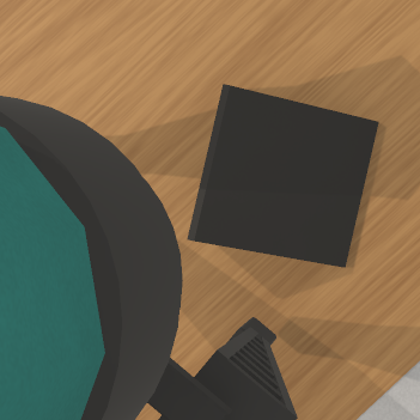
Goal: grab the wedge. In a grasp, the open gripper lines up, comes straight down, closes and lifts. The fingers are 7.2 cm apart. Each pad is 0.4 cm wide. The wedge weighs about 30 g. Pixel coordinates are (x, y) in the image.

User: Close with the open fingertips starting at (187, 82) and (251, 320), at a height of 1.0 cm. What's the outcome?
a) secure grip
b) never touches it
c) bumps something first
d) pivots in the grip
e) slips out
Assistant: e
